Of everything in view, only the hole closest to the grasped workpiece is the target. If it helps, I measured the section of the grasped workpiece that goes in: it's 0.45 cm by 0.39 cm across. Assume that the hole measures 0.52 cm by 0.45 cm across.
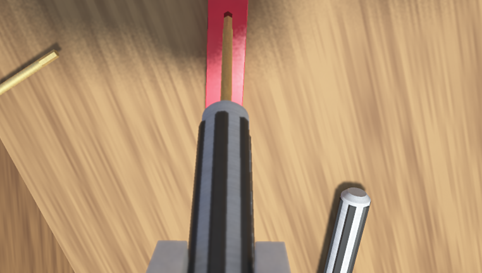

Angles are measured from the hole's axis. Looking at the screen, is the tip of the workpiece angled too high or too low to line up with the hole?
Too high
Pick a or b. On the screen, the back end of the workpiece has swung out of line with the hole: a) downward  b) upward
a
